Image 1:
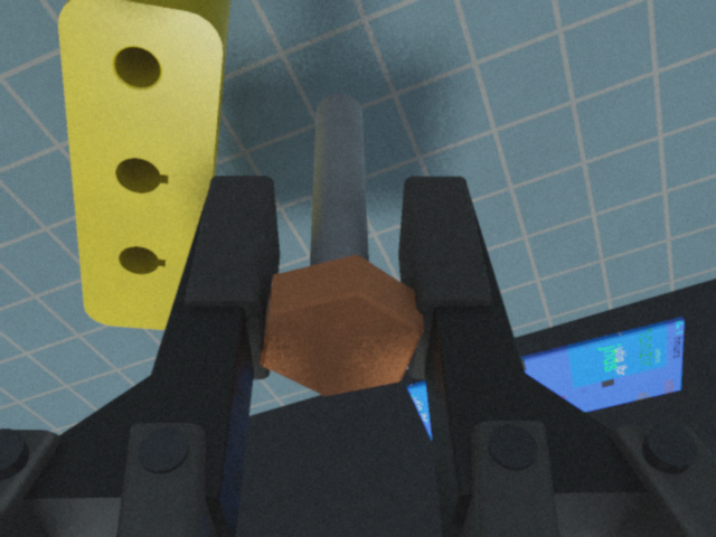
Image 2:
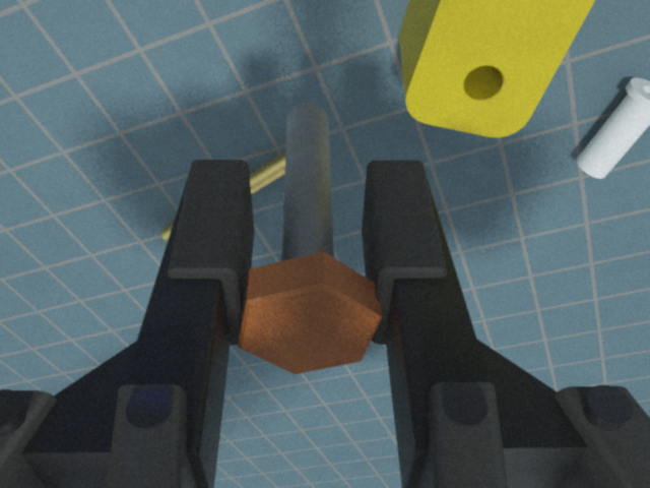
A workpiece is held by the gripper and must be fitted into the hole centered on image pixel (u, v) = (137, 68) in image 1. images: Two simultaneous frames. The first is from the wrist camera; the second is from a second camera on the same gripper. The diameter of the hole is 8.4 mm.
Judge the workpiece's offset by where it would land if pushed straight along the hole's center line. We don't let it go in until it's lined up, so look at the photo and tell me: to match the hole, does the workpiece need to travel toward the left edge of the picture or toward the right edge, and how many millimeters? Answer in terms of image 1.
Toward the left edge, 36.2 mm

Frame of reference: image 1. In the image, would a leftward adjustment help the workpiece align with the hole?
Yes

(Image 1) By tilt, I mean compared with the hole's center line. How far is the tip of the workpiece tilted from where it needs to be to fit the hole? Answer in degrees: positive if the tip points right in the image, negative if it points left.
+3°
